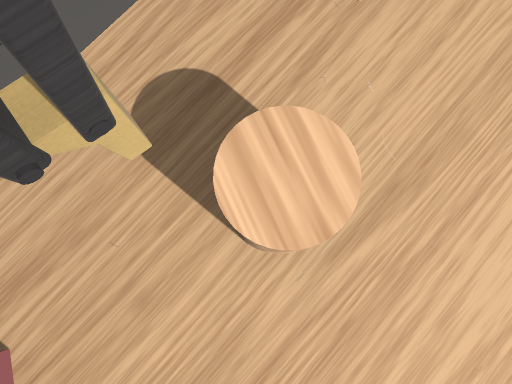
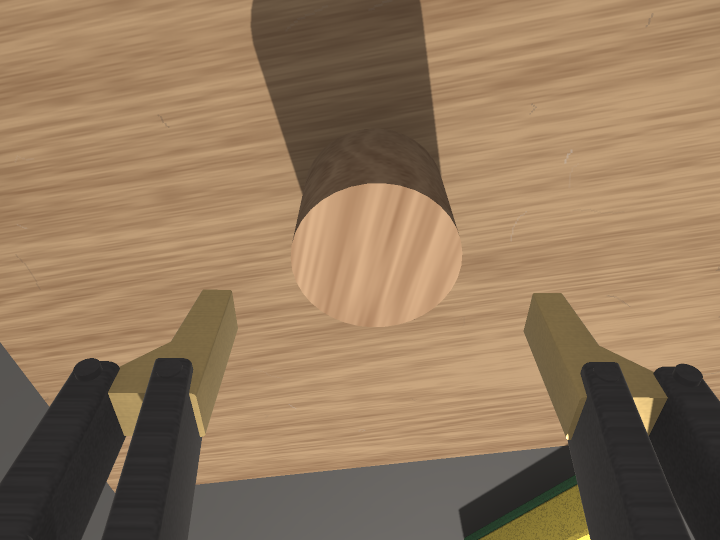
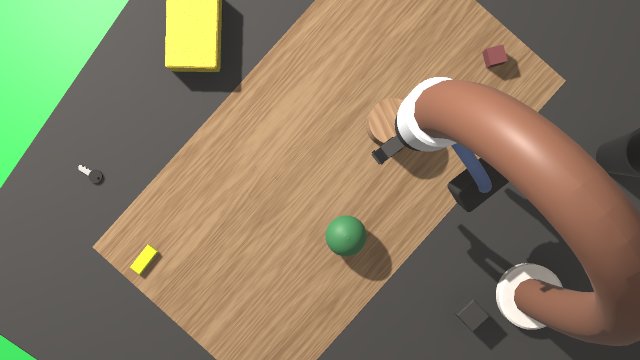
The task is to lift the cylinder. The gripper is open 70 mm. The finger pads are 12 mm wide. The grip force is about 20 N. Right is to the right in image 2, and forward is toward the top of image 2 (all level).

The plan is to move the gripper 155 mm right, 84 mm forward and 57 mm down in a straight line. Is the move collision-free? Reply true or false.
true
